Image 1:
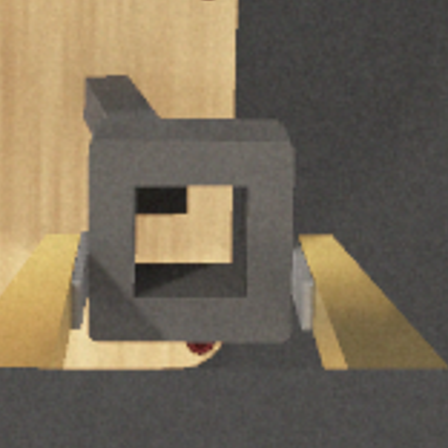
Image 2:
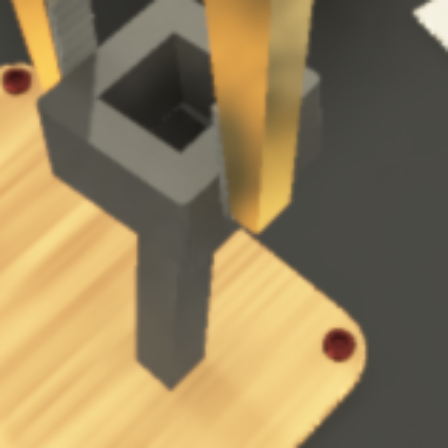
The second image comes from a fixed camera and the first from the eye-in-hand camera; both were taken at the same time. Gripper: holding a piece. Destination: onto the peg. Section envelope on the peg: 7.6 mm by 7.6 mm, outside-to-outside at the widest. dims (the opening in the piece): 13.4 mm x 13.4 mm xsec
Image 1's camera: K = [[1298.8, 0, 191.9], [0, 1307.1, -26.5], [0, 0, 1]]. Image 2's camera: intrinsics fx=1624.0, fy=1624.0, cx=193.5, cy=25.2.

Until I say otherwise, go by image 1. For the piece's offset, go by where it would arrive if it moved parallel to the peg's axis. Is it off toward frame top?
No
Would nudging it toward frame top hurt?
No
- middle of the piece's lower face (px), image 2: [186, 160]
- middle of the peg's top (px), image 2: [181, 141]
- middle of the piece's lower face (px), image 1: [188, 212]
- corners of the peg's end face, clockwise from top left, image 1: [130, 157], [189, 155], [188, 214], [129, 215]
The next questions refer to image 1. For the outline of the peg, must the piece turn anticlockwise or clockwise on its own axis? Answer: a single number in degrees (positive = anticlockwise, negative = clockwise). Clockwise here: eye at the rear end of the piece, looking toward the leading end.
-1
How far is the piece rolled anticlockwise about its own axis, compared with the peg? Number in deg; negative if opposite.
1
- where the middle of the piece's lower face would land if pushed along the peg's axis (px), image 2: [185, 171]
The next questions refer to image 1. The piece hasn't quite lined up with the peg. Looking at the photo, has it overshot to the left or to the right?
It has overshot to the right.
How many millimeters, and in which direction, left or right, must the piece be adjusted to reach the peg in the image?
3 mm, left
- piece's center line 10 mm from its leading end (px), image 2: [179, 107]
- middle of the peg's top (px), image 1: [159, 185]
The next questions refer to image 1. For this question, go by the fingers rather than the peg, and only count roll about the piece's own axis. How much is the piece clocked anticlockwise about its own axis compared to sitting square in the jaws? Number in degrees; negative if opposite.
0
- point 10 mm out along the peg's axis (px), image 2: [183, 95]
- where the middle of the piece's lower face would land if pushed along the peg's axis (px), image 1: [185, 206]
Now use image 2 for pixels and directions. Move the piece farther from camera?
Yes
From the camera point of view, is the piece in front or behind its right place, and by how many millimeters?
In front, 4 mm
